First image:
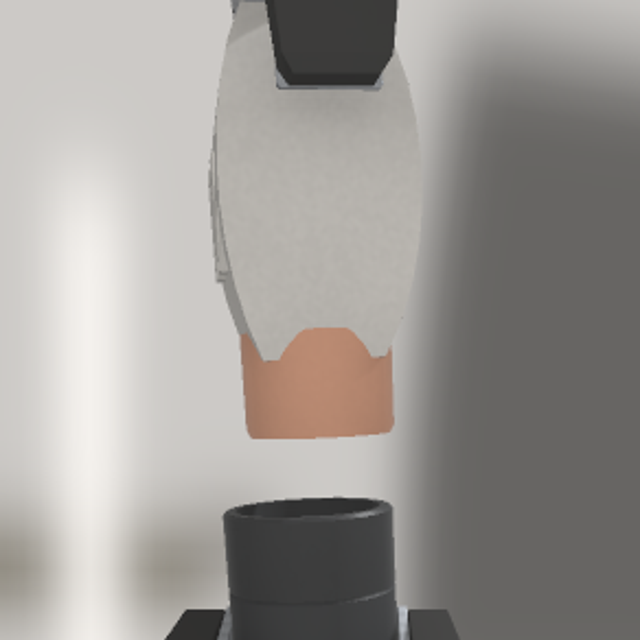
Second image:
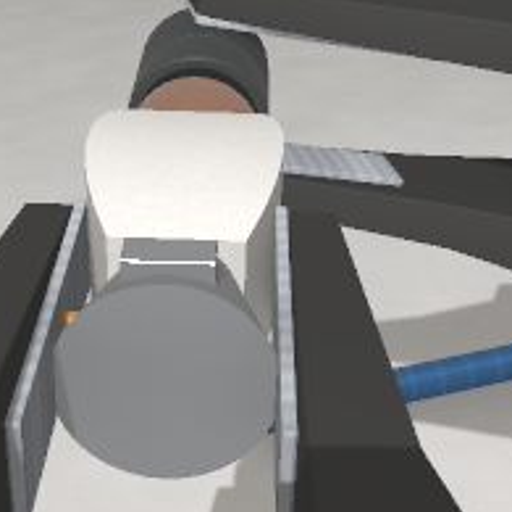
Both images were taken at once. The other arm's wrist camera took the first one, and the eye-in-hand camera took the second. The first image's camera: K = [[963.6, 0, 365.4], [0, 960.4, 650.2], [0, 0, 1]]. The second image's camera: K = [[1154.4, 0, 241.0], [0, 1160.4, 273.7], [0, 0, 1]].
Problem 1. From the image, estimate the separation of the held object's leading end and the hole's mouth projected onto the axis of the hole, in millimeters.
8.2
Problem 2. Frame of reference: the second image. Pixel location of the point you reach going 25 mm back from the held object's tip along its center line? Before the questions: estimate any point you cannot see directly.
(185, 224)
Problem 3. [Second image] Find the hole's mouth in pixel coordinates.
(197, 127)
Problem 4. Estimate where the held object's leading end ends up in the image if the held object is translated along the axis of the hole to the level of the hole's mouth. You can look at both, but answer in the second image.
(198, 113)
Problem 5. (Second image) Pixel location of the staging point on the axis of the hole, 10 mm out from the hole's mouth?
(194, 156)
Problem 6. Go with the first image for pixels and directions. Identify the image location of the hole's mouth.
(307, 507)
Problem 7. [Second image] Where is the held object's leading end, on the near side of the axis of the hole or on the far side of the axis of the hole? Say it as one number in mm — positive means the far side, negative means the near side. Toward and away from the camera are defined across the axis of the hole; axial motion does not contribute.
-2.0
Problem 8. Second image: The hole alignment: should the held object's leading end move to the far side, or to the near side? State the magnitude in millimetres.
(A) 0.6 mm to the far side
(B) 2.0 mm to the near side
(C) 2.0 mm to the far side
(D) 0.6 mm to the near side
C
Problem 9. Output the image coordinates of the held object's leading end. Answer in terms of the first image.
(320, 434)
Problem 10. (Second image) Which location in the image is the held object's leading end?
(195, 136)
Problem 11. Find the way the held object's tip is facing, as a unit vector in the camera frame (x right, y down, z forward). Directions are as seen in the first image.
[0.04, 0.96, 0.27]
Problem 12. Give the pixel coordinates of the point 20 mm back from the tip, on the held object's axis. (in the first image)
(310, 246)
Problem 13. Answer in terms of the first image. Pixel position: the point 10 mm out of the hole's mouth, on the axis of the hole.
(302, 418)
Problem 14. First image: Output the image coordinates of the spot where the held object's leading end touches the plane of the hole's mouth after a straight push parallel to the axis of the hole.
(324, 506)
